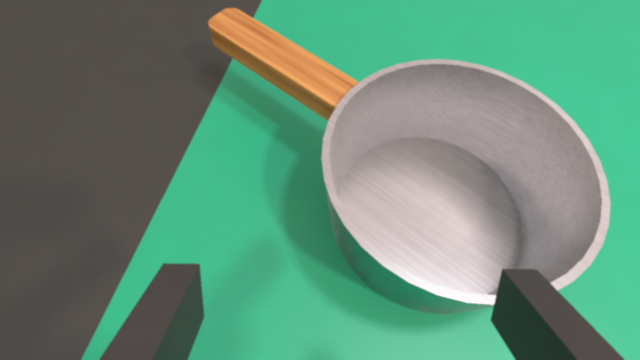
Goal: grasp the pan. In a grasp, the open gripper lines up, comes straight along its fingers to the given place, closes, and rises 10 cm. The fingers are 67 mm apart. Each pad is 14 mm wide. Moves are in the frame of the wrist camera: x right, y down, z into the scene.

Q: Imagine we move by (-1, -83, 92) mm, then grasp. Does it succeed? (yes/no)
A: no

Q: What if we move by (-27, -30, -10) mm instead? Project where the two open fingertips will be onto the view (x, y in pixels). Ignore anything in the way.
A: (50, 152) and (383, 160)

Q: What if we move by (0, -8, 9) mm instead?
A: (213, 248) and (479, 253)
